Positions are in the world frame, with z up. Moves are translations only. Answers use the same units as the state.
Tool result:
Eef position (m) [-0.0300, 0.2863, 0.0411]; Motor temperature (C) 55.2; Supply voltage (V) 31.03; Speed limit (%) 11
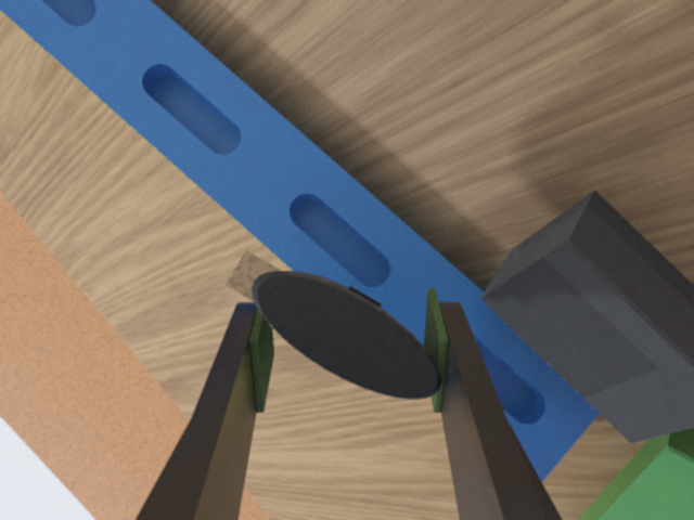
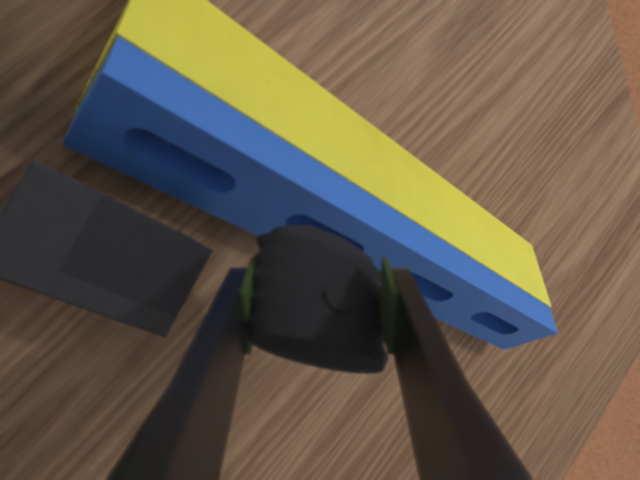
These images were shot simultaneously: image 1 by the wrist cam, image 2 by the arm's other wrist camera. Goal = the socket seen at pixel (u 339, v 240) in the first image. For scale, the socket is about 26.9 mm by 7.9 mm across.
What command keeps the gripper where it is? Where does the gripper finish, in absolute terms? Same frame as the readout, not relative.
[-0.0300, 0.2863, 0.0411]
